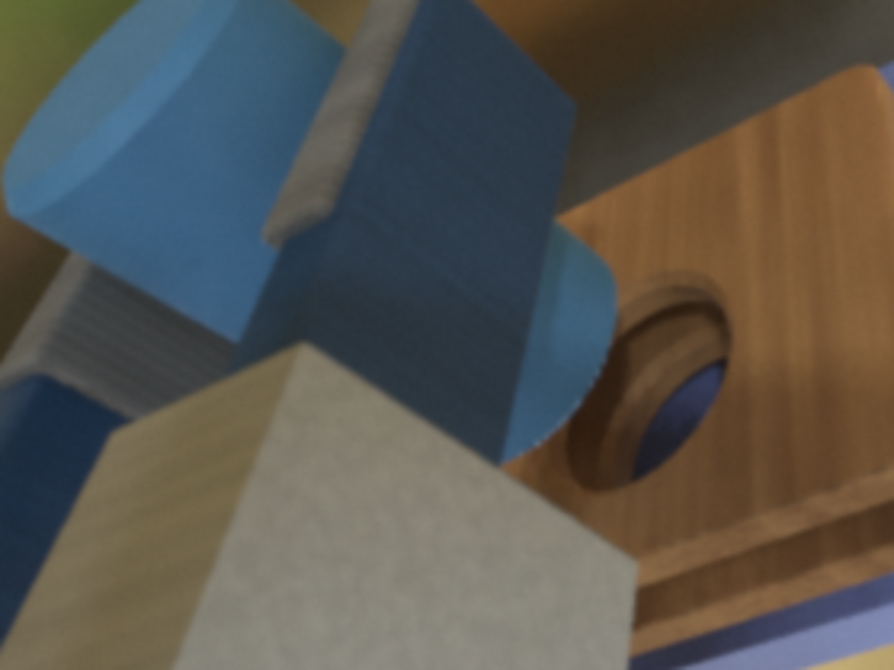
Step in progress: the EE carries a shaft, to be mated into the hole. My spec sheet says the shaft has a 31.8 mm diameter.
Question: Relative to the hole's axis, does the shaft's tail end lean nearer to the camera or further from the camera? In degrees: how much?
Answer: nearer, 0.8 degrees
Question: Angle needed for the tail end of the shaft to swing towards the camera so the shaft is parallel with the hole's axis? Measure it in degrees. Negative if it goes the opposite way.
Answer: -0.8
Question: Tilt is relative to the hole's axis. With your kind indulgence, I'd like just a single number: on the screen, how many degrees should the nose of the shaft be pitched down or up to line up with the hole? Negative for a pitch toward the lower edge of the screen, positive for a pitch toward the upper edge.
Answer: -1.5°
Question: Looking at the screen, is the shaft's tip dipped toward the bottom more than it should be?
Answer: No
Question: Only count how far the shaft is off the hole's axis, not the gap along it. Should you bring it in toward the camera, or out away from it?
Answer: Out away from it
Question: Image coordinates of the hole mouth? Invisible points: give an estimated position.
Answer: [628, 376]
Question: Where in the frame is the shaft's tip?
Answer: [530, 360]
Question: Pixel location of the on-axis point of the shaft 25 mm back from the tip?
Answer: [383, 258]
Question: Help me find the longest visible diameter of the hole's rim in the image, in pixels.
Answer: 237 px
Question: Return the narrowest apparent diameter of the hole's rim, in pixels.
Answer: 142 px
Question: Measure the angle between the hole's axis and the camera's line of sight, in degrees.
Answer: 52.2 degrees
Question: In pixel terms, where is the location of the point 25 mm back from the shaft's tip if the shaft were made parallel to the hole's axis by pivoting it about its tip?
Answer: [386, 252]
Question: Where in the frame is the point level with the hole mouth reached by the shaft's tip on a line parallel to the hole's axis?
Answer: [619, 426]
